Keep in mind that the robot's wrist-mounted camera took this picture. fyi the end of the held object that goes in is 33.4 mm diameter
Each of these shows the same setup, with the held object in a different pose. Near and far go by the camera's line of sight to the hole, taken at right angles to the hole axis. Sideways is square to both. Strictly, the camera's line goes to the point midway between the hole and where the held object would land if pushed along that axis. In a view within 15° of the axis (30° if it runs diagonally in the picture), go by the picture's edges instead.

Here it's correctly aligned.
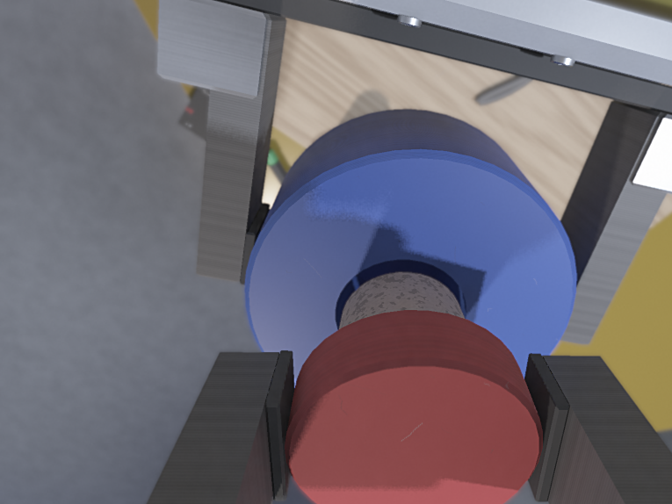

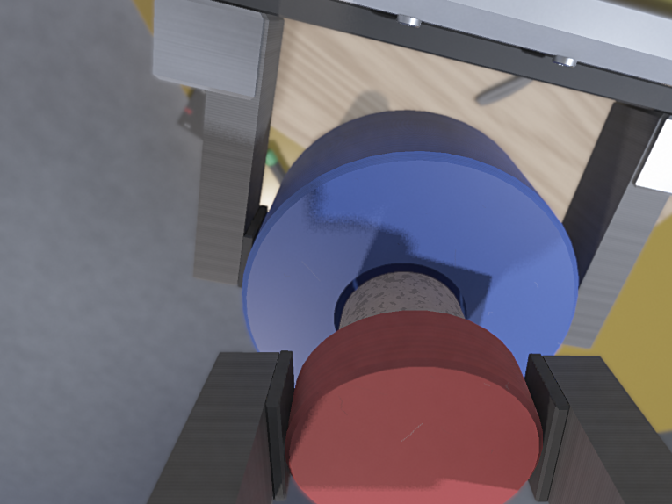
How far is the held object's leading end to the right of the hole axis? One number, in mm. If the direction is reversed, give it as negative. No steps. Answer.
+0.2
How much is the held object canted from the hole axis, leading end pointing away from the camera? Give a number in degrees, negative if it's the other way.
0
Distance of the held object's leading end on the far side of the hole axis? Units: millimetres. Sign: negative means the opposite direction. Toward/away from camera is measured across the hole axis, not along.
+0.1
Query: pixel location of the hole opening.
(400, 319)
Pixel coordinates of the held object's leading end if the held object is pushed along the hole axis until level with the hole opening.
(401, 320)
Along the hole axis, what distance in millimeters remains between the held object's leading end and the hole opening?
1.1 mm

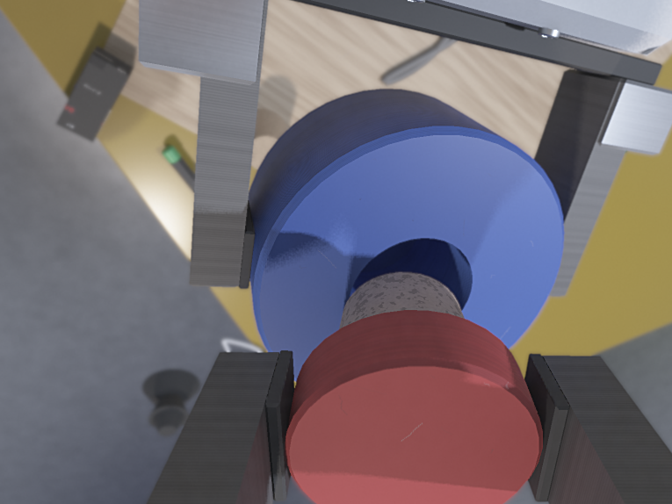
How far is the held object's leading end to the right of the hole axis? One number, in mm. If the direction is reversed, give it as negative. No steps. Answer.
-5.9
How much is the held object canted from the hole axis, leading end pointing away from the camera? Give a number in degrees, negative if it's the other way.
+8
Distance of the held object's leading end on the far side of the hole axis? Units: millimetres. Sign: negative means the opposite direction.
+1.7
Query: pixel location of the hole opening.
(412, 295)
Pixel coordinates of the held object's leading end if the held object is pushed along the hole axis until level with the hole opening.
(395, 310)
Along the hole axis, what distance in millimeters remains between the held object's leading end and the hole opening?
5.2 mm
